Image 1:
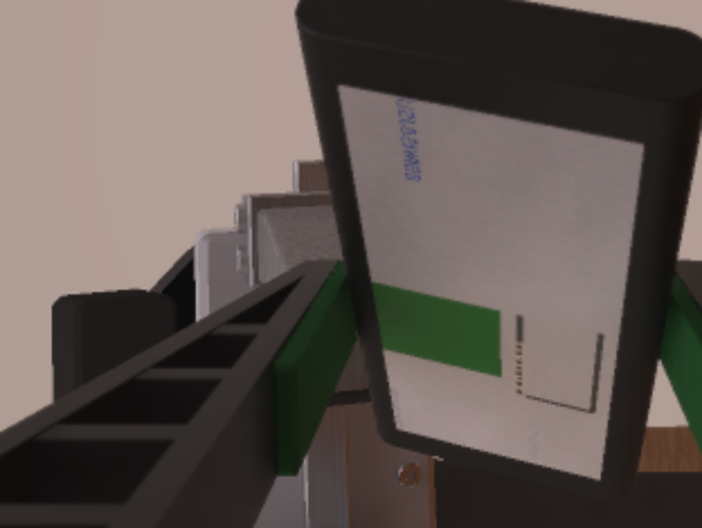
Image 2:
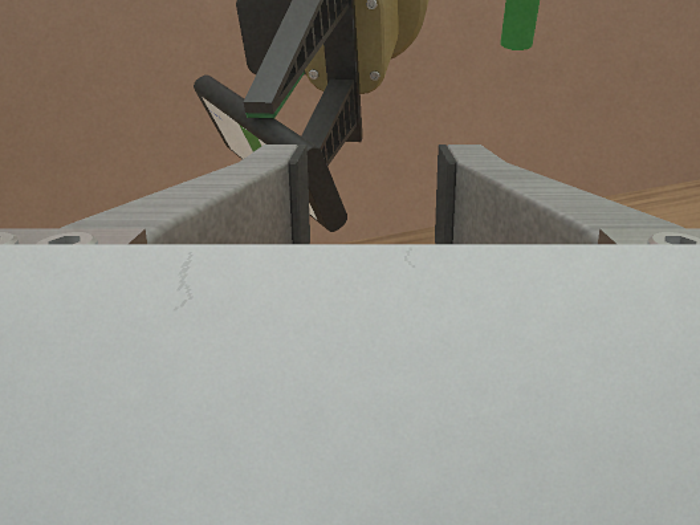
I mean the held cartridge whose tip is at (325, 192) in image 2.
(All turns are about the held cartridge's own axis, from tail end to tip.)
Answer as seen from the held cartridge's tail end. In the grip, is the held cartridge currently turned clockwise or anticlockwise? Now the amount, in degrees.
15 degrees clockwise
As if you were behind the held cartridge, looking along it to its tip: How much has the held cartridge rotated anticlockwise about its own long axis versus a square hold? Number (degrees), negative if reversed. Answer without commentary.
-15
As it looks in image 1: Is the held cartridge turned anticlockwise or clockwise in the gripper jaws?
Clockwise
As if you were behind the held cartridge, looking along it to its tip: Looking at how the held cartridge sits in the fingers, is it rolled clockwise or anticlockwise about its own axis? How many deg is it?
15 degrees clockwise
